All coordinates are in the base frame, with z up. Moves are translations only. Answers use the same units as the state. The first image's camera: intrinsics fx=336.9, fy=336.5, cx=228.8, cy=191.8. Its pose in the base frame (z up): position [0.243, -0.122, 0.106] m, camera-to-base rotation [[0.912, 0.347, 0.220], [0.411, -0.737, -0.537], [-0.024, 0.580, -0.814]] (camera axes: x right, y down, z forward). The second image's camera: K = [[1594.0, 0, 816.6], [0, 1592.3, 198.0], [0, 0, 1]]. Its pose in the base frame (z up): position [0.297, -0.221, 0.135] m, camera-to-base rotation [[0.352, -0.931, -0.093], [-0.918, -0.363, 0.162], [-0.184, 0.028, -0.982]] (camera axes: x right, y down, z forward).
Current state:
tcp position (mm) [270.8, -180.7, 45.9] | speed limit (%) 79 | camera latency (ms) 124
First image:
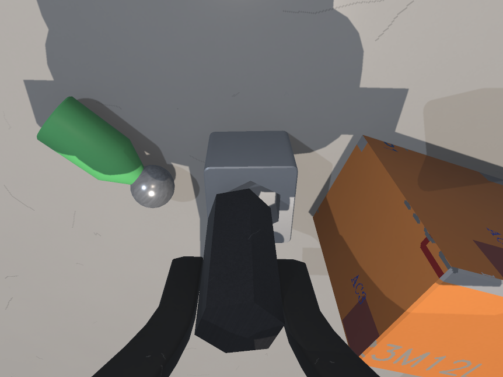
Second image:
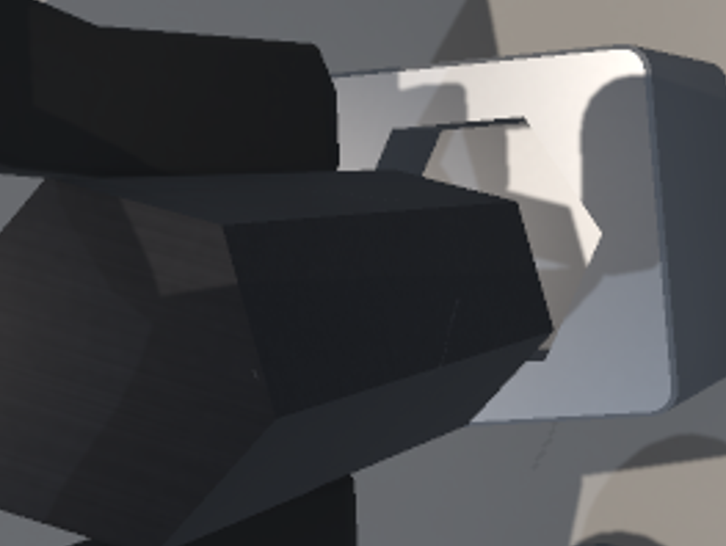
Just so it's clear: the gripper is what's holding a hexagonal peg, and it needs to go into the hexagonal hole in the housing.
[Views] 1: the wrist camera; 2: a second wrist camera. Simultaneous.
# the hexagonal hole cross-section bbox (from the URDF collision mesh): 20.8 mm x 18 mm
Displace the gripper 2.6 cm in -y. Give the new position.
[270.8, -206.7, 45.9]
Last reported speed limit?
79%
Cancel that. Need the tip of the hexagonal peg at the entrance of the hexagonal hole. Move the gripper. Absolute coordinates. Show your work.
Now at [270.8, -180.7, 45.9]
Move by [3.8, 0.2, -4.0]
x: 270.8 + 3.8 = 274.6
y: -180.7 + 0.2 = -180.5
z: 45.9 - 4.0 = 41.9
=> [274.6, -180.5, 41.9]
